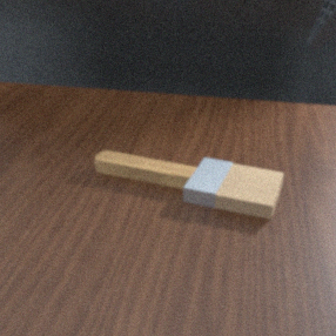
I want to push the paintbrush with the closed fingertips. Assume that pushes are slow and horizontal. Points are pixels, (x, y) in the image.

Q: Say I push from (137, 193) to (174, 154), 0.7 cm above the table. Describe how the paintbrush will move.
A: It slides, and turns clockwise by about 35° (seen from above).
